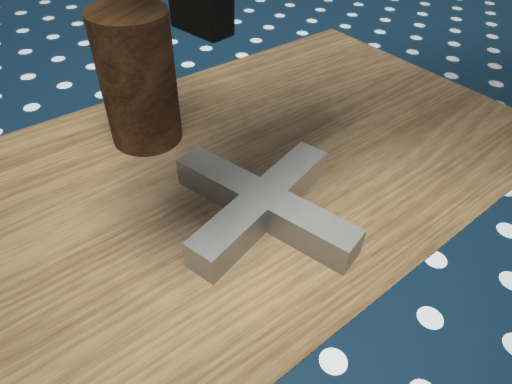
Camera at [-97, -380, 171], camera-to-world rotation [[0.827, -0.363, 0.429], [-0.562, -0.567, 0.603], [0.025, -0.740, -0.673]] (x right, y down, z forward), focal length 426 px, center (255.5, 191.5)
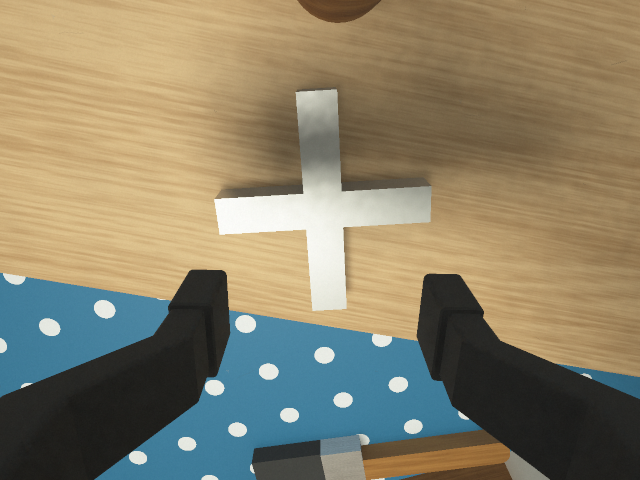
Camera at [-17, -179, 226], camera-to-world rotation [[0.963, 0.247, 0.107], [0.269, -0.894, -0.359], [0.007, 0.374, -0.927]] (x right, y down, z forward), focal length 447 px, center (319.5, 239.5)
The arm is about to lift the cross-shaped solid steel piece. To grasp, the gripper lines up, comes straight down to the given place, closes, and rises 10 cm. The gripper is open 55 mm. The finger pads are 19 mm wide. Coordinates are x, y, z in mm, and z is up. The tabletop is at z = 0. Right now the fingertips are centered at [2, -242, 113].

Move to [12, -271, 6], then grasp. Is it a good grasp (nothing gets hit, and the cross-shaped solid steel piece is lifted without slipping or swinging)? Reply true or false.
true

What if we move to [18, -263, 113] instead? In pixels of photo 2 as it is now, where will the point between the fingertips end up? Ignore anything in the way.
[353, 374]

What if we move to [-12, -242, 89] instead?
[282, 258]
